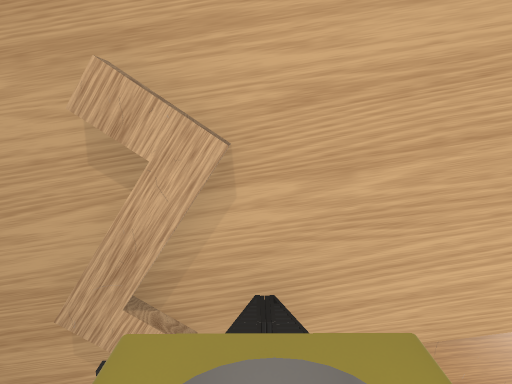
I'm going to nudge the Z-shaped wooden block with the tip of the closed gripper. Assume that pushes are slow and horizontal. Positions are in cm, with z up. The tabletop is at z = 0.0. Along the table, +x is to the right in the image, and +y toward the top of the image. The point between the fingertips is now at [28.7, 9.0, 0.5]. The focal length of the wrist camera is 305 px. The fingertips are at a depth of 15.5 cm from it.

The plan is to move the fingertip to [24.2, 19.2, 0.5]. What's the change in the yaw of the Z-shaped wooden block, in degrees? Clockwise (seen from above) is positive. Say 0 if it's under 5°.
-25
